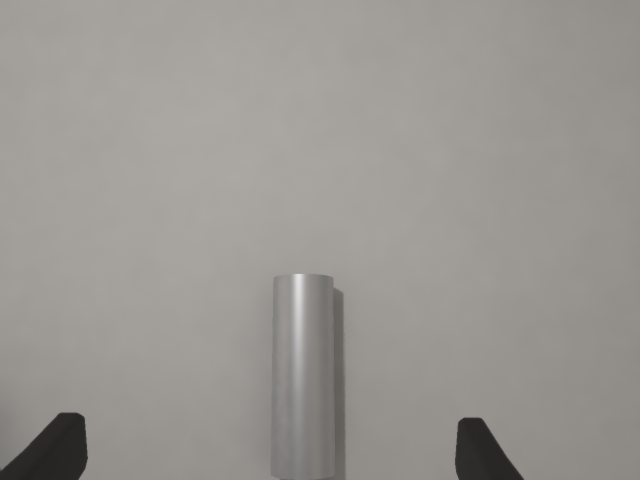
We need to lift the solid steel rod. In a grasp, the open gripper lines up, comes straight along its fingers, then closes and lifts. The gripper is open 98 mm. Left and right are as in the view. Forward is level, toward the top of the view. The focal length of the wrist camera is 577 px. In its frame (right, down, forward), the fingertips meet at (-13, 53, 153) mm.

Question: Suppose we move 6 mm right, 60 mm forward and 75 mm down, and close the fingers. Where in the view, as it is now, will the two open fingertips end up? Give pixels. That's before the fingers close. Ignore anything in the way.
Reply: (181, 264) and (418, 267)

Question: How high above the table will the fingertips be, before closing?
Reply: 26 mm

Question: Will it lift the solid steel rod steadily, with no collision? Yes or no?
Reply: No

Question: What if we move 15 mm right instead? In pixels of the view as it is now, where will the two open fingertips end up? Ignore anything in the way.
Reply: (144, 438) and (513, 443)

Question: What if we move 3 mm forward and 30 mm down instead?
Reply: (123, 417) and (432, 421)
